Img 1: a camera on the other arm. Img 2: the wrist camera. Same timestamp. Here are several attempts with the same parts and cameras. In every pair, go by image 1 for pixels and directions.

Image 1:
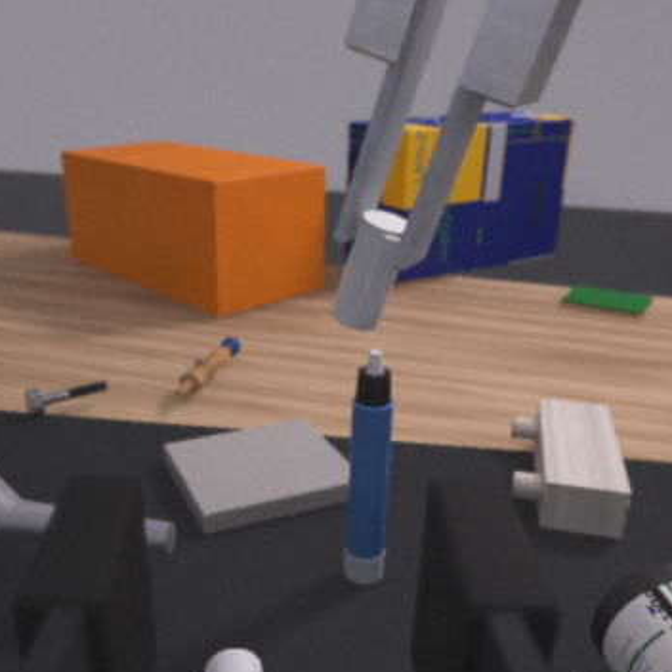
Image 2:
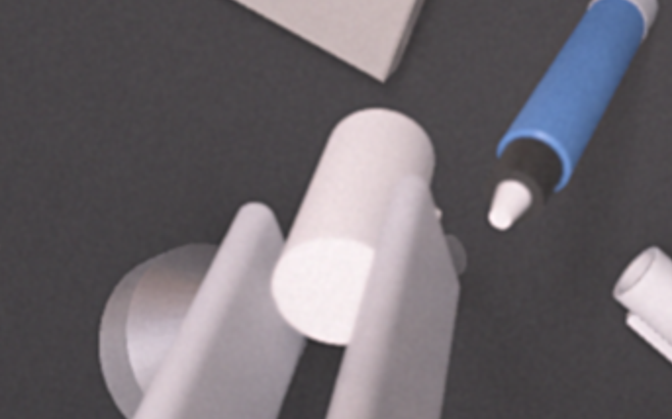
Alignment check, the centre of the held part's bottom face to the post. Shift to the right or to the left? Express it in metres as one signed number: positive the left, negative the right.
-0.0063

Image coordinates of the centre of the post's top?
(375, 352)

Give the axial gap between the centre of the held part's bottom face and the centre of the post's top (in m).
0.0033 m

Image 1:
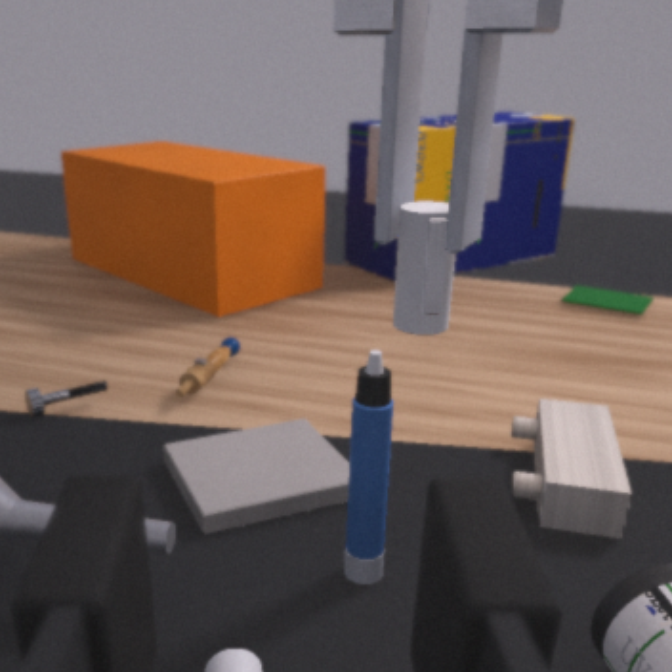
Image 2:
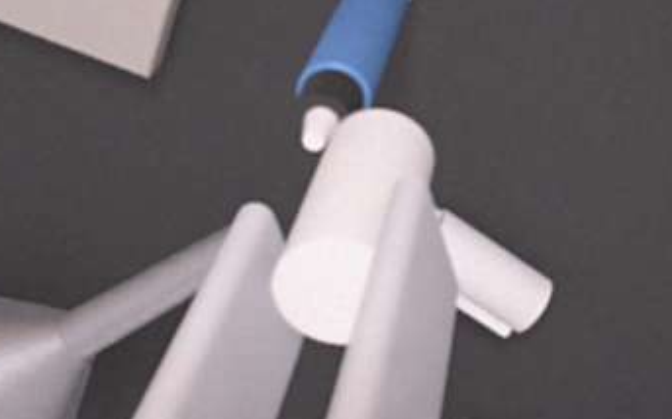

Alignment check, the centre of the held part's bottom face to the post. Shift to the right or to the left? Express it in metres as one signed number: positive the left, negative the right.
0.0109

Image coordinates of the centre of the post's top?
(375, 352)

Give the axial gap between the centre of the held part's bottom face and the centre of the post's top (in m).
0.0094 m
